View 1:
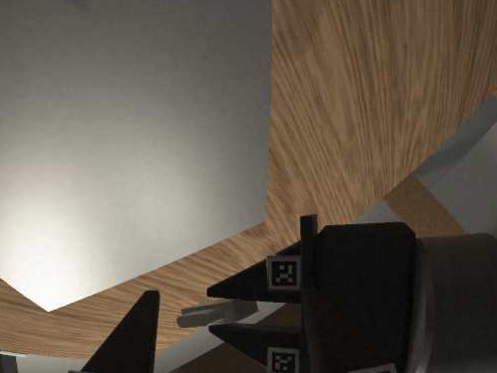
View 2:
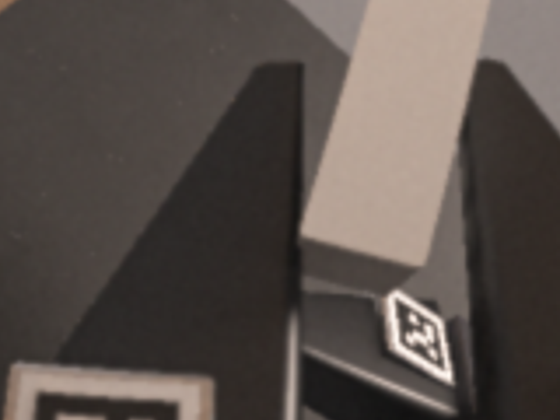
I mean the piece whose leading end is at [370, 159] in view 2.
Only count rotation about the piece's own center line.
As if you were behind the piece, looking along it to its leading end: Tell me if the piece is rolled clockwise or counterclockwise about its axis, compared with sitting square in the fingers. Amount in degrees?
Clockwise, 16°
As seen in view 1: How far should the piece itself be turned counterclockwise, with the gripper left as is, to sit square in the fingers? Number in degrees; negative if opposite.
-16
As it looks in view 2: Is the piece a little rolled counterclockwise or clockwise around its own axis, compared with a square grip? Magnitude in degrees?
Clockwise, 16°
